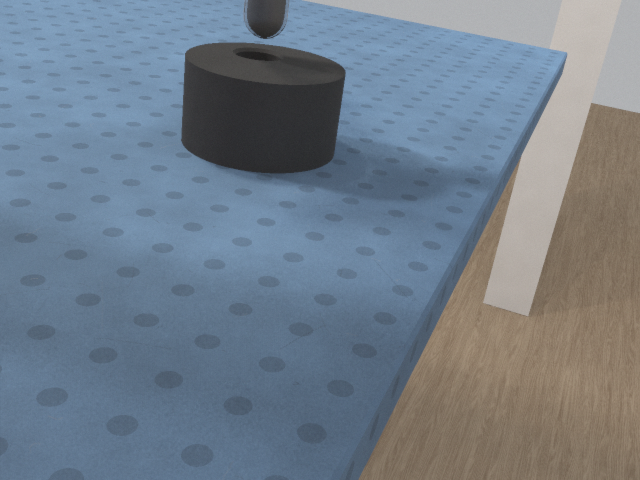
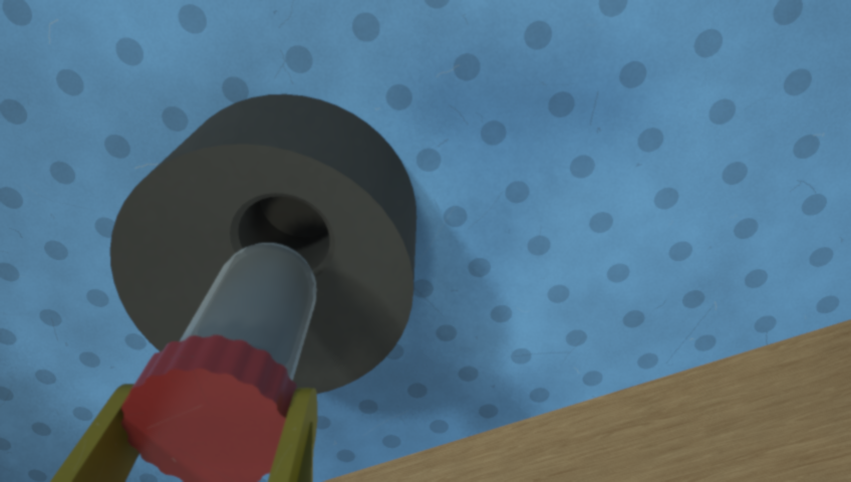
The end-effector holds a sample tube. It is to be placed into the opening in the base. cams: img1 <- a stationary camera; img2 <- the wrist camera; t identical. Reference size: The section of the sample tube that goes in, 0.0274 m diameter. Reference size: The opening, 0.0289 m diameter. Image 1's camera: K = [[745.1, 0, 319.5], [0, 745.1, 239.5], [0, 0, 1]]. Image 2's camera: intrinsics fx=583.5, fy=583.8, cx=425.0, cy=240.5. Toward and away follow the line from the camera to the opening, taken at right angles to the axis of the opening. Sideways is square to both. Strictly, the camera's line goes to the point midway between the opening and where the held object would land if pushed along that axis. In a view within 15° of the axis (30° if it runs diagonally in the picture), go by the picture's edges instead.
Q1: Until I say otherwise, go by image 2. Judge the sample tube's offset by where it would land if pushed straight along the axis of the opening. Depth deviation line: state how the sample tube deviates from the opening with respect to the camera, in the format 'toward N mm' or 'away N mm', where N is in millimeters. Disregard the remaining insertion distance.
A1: away 2.2 mm
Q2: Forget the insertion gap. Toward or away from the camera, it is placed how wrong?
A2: Too far away from the camera
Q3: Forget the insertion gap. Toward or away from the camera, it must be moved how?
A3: Toward the camera
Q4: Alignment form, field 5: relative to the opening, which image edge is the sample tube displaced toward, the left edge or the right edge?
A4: Right edge
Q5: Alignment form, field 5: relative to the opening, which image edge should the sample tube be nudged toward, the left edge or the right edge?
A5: Left edge
